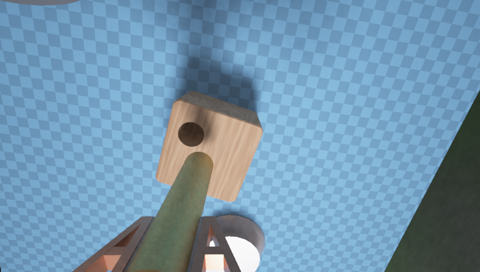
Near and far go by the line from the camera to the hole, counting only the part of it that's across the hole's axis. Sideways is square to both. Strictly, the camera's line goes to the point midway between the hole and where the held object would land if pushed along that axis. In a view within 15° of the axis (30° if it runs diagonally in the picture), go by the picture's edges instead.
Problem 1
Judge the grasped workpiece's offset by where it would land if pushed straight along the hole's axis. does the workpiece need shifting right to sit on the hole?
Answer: no
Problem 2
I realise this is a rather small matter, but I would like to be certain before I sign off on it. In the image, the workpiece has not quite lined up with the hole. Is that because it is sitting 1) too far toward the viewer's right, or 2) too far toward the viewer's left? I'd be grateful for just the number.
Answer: 1
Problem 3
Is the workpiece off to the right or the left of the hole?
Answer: It's off to the right.
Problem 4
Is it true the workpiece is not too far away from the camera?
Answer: No
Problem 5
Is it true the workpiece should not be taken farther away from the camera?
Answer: Yes
